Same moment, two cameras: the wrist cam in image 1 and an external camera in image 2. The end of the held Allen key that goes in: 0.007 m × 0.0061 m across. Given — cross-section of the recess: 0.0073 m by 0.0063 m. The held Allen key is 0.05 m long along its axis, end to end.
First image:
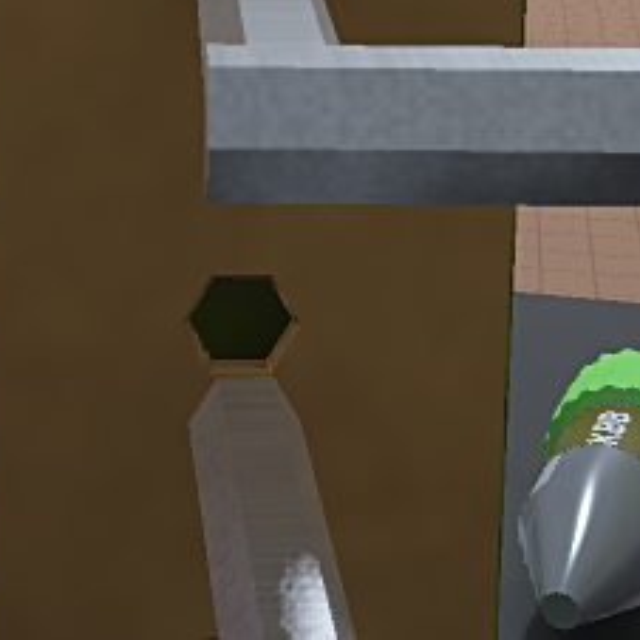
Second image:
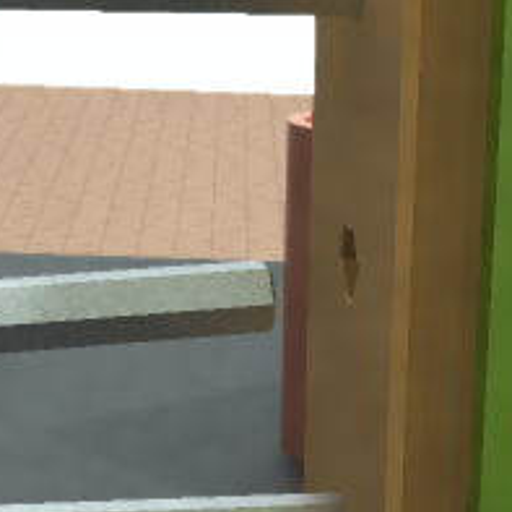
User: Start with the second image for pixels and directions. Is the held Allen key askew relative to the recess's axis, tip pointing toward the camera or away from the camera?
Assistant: Away
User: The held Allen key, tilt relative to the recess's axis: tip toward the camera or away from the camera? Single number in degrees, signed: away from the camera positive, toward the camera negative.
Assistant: 3
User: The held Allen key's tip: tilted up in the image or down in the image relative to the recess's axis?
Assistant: Up
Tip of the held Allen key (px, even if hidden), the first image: (243, 418)
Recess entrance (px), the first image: (240, 325)
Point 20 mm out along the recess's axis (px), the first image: (255, 473)
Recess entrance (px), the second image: (347, 265)
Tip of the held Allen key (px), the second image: (268, 295)
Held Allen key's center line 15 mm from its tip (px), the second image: (112, 307)
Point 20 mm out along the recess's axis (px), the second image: (139, 267)
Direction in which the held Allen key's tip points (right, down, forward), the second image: [0.95, -0.11, 0.30]
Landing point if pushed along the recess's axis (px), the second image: (346, 294)
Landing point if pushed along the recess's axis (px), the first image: (239, 365)
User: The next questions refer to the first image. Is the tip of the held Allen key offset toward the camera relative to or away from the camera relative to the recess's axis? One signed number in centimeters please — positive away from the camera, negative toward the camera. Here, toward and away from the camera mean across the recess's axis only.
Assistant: 0.3
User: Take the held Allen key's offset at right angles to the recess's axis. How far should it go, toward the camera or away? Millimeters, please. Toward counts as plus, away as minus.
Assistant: +3 mm
